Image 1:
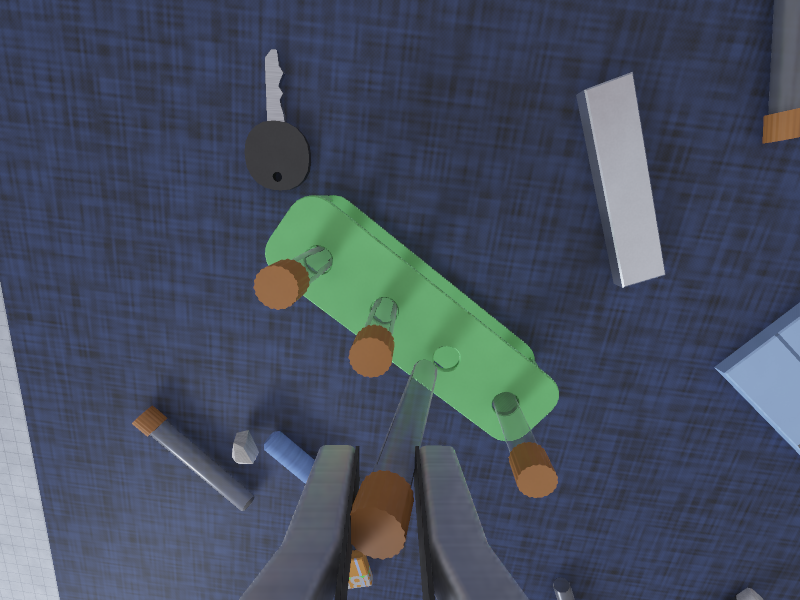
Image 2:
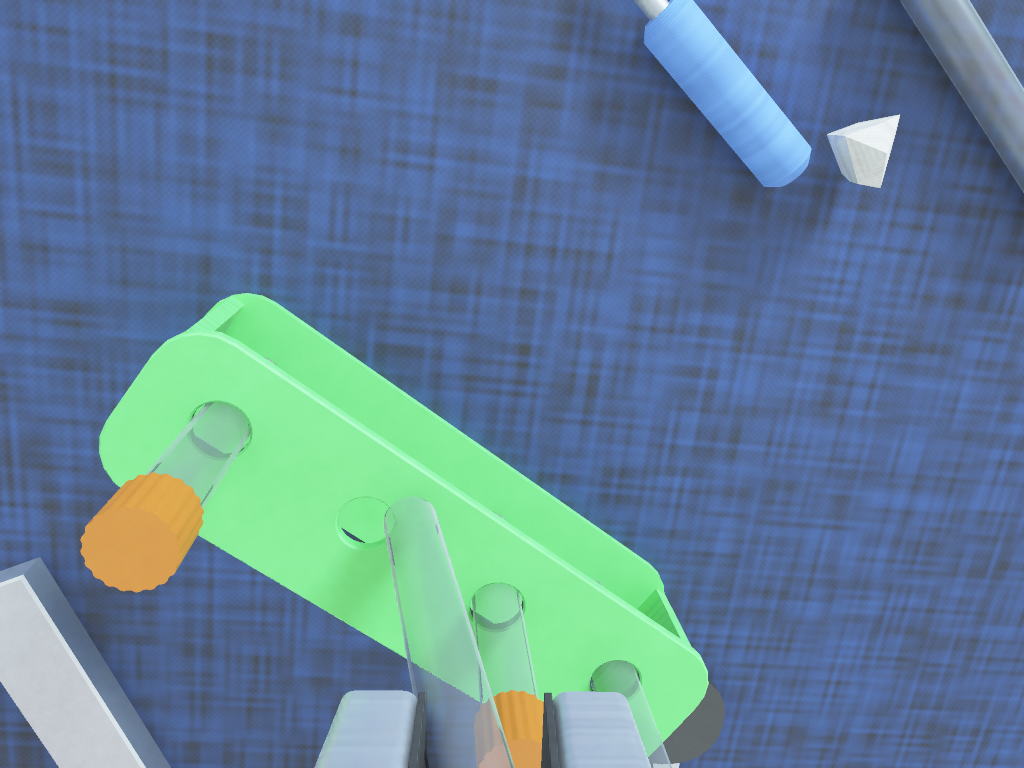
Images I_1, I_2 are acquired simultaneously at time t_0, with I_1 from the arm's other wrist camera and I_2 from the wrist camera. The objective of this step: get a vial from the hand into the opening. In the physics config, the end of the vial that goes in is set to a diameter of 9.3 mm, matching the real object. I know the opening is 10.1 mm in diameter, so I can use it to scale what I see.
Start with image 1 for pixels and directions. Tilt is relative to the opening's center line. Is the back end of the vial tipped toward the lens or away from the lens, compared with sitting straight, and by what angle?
Toward the lens, 3.2°

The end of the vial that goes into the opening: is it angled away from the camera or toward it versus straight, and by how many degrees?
Away from the camera, 3.2°

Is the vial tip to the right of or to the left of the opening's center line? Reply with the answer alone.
Left

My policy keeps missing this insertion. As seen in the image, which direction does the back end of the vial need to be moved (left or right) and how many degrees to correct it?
Right, 8.1 degrees

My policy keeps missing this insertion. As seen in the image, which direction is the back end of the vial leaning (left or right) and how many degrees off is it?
Left, 8.1 degrees

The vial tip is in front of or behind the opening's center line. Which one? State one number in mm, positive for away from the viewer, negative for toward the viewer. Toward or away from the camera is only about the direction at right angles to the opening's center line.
1.9

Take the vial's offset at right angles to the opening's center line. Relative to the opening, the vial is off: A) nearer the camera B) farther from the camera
B

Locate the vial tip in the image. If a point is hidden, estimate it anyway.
[425, 370]

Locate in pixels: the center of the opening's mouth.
[446, 358]

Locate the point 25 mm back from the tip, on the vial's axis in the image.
[415, 403]

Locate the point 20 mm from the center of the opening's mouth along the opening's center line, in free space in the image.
[451, 385]

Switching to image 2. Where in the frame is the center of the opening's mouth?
[365, 524]

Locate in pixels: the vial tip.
[409, 518]

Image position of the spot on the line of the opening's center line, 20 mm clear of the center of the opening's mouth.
[354, 584]

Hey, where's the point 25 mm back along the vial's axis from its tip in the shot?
[429, 601]

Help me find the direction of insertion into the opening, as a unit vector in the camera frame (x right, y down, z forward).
[-0.09, -0.30, 0.95]

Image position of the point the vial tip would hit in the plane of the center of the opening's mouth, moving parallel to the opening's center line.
[410, 507]

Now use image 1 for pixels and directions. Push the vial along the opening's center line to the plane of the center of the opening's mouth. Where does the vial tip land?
[425, 365]
